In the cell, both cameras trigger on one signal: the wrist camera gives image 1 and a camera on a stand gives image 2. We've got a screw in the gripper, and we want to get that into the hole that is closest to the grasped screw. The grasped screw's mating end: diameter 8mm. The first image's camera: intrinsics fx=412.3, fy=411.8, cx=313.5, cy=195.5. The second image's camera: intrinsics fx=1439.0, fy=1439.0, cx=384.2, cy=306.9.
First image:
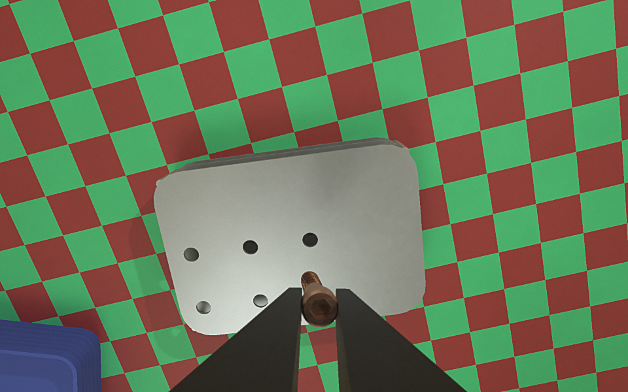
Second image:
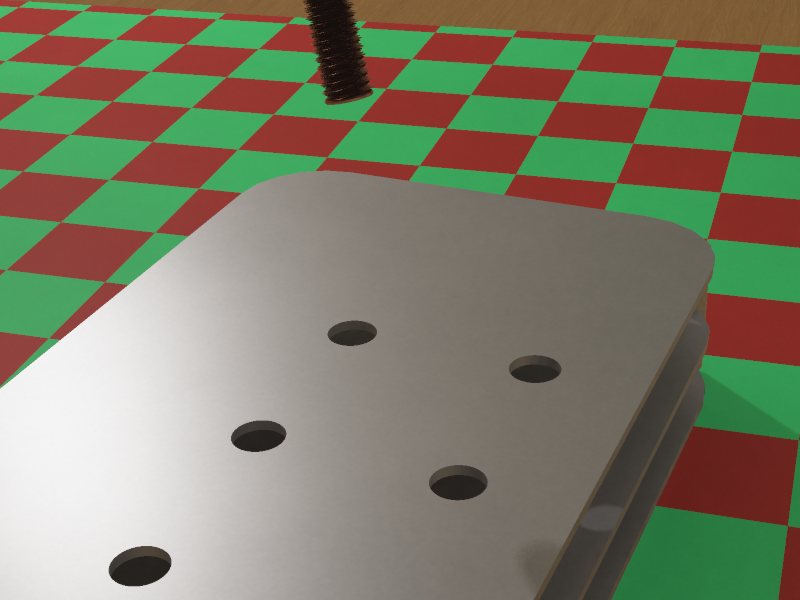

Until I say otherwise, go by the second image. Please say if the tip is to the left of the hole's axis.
no
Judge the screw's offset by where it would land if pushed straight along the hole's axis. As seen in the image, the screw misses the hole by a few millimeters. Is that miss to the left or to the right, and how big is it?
To the right, 1.9 mm
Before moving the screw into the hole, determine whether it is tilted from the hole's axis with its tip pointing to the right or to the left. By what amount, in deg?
right, 9°
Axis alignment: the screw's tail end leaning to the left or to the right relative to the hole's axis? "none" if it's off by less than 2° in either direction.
left
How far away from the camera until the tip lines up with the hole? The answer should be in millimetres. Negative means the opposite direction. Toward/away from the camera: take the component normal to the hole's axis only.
+0.8
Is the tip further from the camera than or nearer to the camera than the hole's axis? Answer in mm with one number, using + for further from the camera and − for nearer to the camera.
-0.8
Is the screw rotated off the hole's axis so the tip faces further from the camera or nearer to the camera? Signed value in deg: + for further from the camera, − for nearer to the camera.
-13
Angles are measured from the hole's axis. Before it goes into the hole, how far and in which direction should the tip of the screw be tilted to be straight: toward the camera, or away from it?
13° away from the camera
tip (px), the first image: (309, 279)
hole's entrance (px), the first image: (310, 240)
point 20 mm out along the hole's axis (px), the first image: (309, 255)
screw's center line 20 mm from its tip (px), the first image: (313, 290)
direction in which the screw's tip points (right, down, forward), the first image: [-0.09, 0.00, 1.00]
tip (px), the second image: (349, 98)
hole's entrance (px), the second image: (352, 333)
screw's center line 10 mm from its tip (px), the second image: (334, 34)
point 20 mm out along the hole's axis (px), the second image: (345, 226)
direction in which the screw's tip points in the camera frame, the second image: [0.21, 0.94, 0.28]
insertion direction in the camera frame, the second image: [0.05, 0.87, 0.49]
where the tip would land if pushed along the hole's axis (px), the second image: (364, 334)
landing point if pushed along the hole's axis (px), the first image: (311, 243)
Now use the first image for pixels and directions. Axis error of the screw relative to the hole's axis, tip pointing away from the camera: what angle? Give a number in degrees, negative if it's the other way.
+15
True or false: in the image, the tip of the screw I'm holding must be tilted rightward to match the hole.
True
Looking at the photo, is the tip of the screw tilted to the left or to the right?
To the left.
